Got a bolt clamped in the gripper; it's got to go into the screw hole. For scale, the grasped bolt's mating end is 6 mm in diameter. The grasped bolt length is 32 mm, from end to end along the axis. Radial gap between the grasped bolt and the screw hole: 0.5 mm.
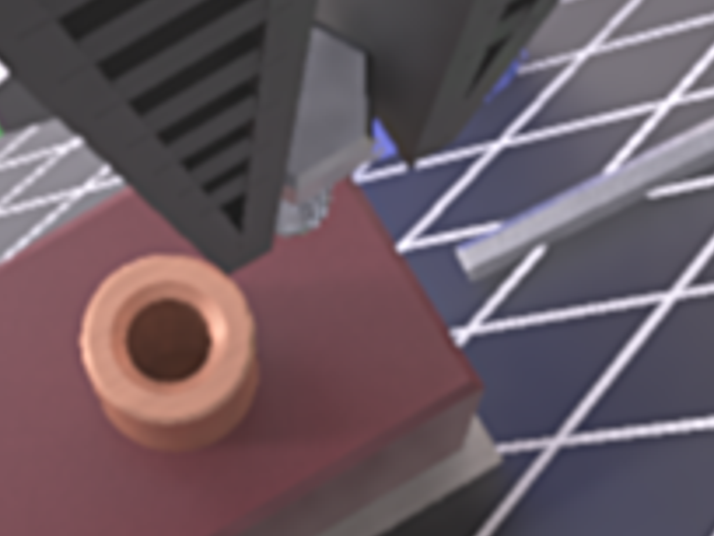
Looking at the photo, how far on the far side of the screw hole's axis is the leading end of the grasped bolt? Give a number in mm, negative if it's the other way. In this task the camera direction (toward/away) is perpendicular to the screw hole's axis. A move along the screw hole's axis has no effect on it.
+5.8
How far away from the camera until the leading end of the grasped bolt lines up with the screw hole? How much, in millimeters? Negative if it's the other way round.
-5.8
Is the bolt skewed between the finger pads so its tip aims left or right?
right
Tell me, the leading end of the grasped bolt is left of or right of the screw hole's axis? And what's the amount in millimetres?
right, 10.5 mm
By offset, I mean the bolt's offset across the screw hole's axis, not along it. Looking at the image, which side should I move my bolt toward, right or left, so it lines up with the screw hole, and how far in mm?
Left, 10.5 mm
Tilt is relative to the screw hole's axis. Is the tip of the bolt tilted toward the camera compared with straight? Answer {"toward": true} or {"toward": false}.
{"toward": false}
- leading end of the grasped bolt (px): (290, 197)
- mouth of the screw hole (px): (168, 337)
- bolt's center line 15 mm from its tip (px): (292, 155)
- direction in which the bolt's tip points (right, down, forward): [0.02, -0.02, 1.00]
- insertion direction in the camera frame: [0.04, 0.11, 0.99]
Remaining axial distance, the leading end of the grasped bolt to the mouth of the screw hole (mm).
Unclear when looking along the axis: roughly 5 to 24 mm. A look from the side would settle it.
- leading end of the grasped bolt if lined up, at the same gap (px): (156, 291)
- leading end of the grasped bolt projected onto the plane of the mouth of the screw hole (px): (291, 250)
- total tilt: 7°
